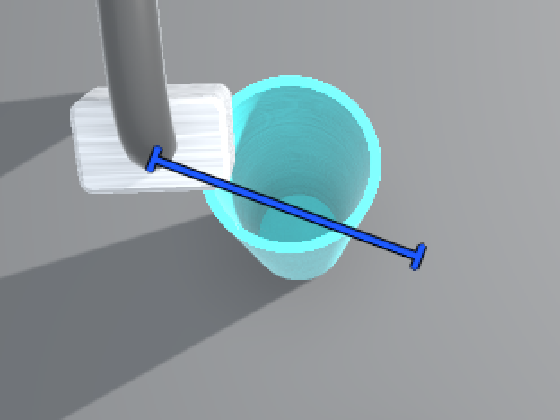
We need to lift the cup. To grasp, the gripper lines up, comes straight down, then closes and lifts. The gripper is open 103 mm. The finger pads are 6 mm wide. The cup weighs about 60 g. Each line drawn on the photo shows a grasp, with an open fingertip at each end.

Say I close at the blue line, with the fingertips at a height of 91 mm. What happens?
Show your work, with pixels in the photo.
Open fingertips: (153, 159) and (418, 256)
Way in: clear.
The fingers overlap it by 23 mm from their tips.
Width at the pads: 59 mm
Once gripped, the pads press on it about 15° from head-on.
Weight: about 60 g
Center of mass: (295, 205), 10 mm horizontally from the middle of where it's gripped
The pads can hold that.
Answer: It's held firmly, and lifts cleanly.
